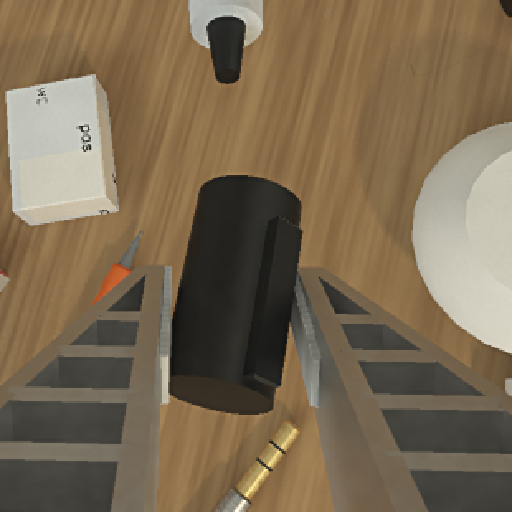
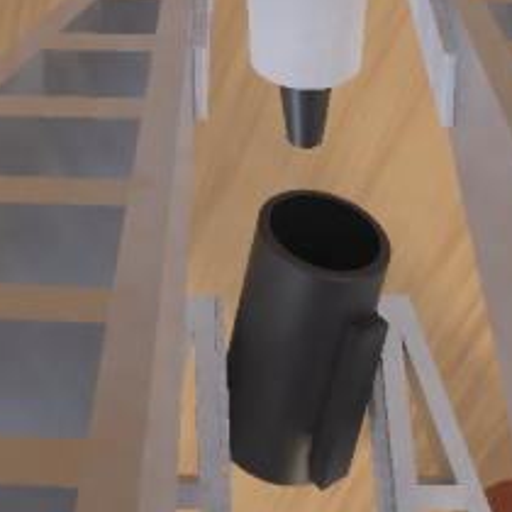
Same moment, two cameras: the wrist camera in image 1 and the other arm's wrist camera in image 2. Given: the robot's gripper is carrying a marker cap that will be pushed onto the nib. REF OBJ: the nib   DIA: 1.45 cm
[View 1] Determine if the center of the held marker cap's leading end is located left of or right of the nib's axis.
right
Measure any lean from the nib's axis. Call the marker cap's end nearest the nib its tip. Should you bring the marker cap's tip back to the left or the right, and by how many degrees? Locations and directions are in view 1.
The left, 11°
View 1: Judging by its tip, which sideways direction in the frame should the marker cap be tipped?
Left
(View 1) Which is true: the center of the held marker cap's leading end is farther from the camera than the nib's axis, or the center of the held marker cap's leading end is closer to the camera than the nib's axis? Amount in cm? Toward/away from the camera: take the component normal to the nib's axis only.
0.88 cm farther
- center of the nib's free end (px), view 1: [227, 76]
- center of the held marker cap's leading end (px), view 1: [250, 200]
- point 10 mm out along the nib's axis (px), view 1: [229, 124]
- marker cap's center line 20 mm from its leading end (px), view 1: [231, 307]
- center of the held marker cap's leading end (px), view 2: [324, 231]
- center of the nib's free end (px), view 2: [304, 138]
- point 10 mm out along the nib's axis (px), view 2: [304, 207]
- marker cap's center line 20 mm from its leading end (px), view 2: [295, 350]
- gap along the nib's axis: 2.02 cm
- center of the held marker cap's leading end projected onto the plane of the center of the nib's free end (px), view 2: [326, 99]
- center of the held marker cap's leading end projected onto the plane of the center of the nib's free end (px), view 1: [245, 103]
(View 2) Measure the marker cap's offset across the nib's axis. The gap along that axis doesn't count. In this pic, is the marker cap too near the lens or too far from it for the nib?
Too far
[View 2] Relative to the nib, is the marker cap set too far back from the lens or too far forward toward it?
Too far back from the lens, 8.9 mm.
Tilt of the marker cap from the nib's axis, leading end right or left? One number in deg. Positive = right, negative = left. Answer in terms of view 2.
+11
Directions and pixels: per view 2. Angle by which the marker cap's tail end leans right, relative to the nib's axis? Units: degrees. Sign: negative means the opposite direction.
-11
